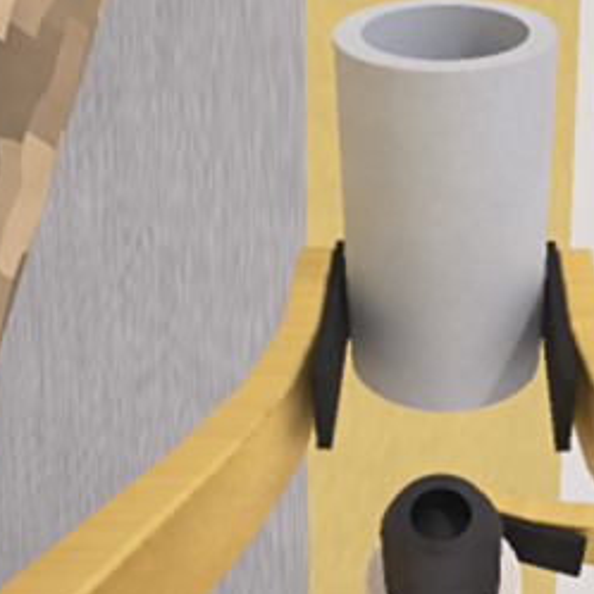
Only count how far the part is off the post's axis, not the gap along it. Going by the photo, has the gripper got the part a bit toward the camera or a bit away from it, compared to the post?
A bit away from the camera, 5.9 mm.
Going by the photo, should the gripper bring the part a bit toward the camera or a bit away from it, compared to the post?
A bit toward the camera, 5.9 mm.
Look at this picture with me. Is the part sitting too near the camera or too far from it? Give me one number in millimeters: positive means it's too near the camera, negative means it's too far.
-5.9 mm
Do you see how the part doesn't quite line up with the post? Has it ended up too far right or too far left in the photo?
It's ended up too far right.
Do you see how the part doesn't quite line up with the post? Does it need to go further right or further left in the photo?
It needs to go further left.
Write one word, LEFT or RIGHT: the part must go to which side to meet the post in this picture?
LEFT
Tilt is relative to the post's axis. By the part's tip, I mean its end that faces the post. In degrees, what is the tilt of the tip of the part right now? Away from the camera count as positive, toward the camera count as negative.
-13°
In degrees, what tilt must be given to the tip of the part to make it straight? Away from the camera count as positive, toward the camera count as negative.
+13°
